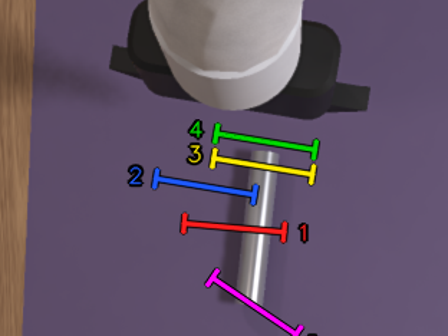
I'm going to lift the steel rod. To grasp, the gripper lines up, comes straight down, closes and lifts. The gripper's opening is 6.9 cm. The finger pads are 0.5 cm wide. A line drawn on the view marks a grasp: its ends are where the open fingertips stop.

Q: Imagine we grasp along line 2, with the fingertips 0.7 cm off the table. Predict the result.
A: A finger hits the steel rod on the way in.
